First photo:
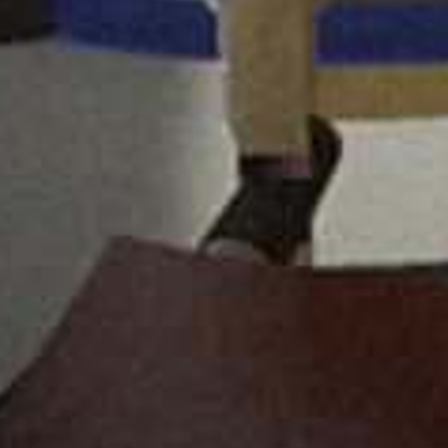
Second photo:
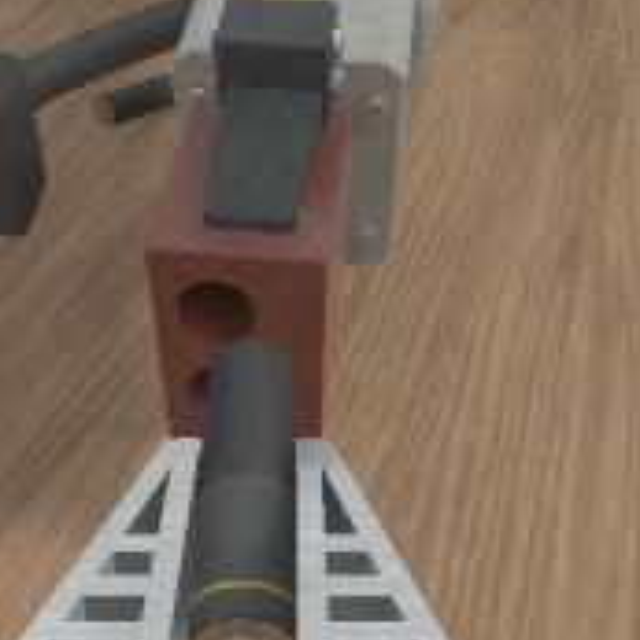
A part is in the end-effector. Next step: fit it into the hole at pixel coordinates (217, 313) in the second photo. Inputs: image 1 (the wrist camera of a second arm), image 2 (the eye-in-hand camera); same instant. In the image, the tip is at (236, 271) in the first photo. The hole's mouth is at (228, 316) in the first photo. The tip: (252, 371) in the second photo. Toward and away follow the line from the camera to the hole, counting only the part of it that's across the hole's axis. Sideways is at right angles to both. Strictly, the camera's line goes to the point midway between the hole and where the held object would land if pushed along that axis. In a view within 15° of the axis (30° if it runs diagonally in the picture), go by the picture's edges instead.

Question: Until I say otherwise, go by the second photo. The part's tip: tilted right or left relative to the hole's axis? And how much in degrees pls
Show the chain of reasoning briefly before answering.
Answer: Tip at (252, 371)
30 mm back along its center line: (247, 520)
If it were straight, that would be at (222, 516)
The difference has a component of 25.5 px right
At about 6.94 px/mm, that's 25.5 / 6.94 = 3.7 mm
Its rear end leans asin(3.7 / 30) = 7° that way, so its tip points left
Final answer: left, 7 deg

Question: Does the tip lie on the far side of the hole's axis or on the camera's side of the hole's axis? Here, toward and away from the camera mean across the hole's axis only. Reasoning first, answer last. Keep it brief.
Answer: The second photo: tip at (252, 371), hole at (217, 313)
The first photo: tip at (236, 271), hole at (228, 316)
Let g be the gap along the axis, d the offset away from the second photo's camera, and s the offset to the right in the second photo
s ≈ 8.1 mm
In the second photo it looks 7.7 mm out along the axis: 0.68 g + 0.73 d - 0.02 s = 7.7
In the first photo it looks -1.5 mm across the axis (right is positive): 0.84 d + 0.55 s = -1.5
Solving: g = 19.2 mm, d = -7.1 mm
Final answer: camera's side

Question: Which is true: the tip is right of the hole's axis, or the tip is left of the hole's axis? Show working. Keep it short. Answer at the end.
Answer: Tip at (252, 371), hole at (217, 313)
Gap along the axis ≈ 19.4 mm
Pushed straight in, it lands at (268, 294)
Its miss has a component of 45.8 px right
Scale that way ≈ 5.64 px/mm
Offset = 45.8 / 5.64 = 8.1 mm
Final answer: right
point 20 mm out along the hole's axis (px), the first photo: (263, 230)
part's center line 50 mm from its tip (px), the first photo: (310, 142)
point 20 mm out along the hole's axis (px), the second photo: (197, 391)
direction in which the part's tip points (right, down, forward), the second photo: [0.00, -0.77, 0.64]
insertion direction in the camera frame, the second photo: [0.12, -0.74, 0.66]
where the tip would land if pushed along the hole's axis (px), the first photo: (201, 353)
